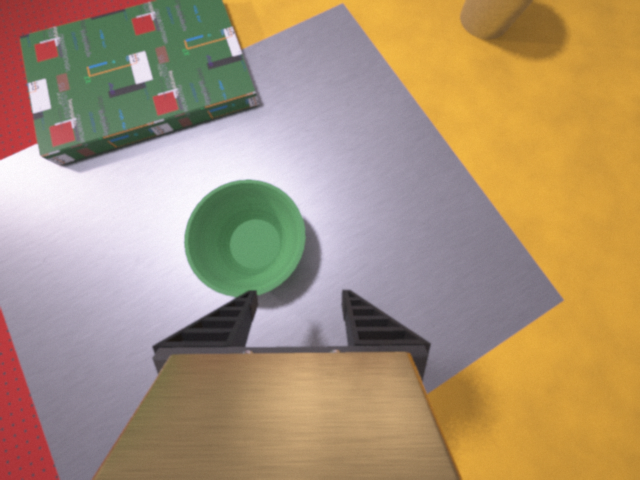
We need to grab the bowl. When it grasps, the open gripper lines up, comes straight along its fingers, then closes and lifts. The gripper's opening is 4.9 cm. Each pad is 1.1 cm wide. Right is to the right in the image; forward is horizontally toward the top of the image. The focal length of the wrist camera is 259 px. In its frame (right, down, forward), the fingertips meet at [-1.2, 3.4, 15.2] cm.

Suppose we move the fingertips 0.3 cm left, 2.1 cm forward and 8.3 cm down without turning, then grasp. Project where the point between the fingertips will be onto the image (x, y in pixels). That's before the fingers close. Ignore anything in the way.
[302, 271]

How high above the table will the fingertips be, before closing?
1.3 cm

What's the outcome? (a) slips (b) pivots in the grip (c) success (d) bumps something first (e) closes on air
d
